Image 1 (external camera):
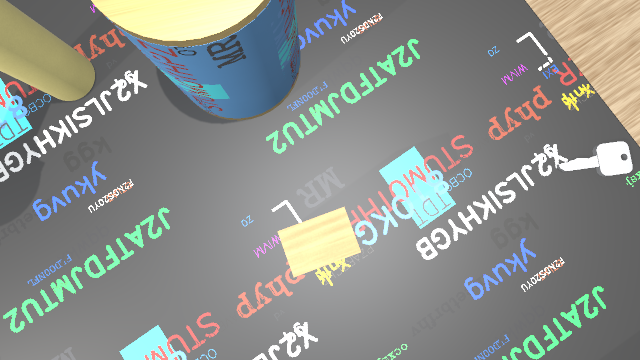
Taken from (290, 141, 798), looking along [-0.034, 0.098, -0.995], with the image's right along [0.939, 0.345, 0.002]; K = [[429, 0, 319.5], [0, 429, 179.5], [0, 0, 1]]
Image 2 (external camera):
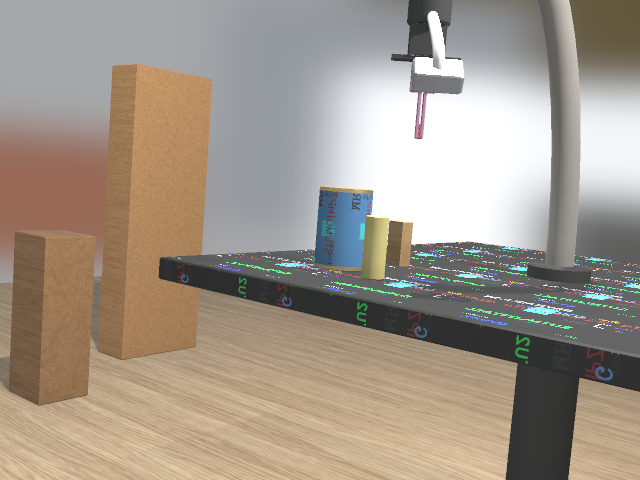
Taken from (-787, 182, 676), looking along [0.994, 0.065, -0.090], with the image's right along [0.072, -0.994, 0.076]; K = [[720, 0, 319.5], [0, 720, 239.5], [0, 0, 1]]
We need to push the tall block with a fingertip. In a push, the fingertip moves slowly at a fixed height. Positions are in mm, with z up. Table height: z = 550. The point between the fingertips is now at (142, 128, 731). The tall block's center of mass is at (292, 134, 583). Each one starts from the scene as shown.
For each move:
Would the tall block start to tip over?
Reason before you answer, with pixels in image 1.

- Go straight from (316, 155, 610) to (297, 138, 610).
Center of mass: (319, 239)
Path: (388, 215) to (333, 235)
The push is 60 mm up, and the edge of the base is 15 mm past the center of mass.
Tipping takes table friction over about 0.2, and most tables have more.
Answer: Yes.

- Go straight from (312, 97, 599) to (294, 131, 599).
Center of mass: (319, 239)
Path: (333, 333) to (320, 247)
The push is 49 mm up, and the edge of the base is 11 mm past the center of mass.
Tipping takes table friction over about 0.2, and most tables have more.
Answer: Yes.

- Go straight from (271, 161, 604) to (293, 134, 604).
Center of mass: (319, 239)
Path: (295, 169) to (321, 242)
The push is 54 mm up, and the edge of the base is 10 mm past the center of mass.
Tipping takes table friction over about 0.2, and most tables have more.
Answer: Yes.

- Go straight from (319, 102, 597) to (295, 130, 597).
Center of mass: (319, 239)
Path: (351, 326) to (323, 249)
The push is 47 mm up, and the edge of the base is 10 mm past the center of mass.
Tipping takes table friction over about 0.2, and most tables have more.
Answer: Yes.
